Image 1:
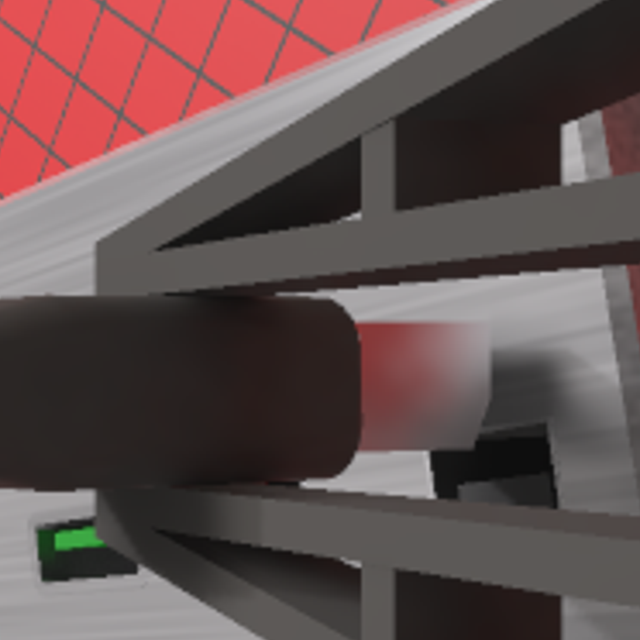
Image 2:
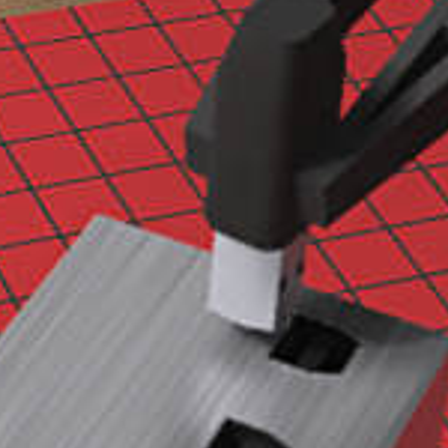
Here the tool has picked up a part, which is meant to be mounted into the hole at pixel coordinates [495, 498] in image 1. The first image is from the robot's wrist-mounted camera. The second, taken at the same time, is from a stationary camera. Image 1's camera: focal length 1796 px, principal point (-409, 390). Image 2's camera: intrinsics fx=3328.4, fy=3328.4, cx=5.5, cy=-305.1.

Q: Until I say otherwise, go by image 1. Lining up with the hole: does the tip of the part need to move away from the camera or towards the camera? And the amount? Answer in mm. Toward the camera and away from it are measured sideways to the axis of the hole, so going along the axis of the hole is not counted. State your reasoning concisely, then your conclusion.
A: Image 1: leading end at (436, 385), hole at (495, 498)
Image 2: leading end at (256, 305), hole at (316, 347)
Let g be the gap along the axis, d the offset away from image 1's camera, and s the offset downward in image 1
s ≈ -6.8 mm
In image 1 it looks 2.4 mm out along the axis: 0.65 g + 0.76 d + 0.03 s = 2.4
In image 2 it looks 3.4 mm out along the axis: 0.78 g - 0.58 d - 0.23 s = 3.4
Solving: g = 3.0 mm, d = 0.9 mm
So: 0.9 mm towards

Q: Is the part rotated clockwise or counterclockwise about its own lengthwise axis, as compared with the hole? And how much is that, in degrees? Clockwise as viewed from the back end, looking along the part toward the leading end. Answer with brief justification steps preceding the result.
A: Across its leading end, its midline runs from (435, 323) to (436, 446)
Matched to the hole, that would run from (427, 324) to (444, 446)
So it's rolled about 9° clockwise
So: 9° clockwise

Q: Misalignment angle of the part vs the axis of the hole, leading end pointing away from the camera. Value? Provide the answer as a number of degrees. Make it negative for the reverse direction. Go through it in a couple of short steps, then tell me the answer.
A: Leading end at (436, 385)
30 mm back along its center line: (15, 393)
If it were straight, that would be at (16, 399)
The difference has a component of 0.2 px away from the camera
At about 11.44 px/mm, that's 0.2 / 11.44 = 0.0 mm
Its back end leans asin(0.0 / 30) = 0° that way
So: 0
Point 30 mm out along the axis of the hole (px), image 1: (81, 525)
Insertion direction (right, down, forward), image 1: [0.92, -0.03, 0.39]
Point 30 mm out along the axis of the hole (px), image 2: (346, 113)
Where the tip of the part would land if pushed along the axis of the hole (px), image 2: (254, 328)
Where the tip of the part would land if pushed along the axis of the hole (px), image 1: (472, 384)
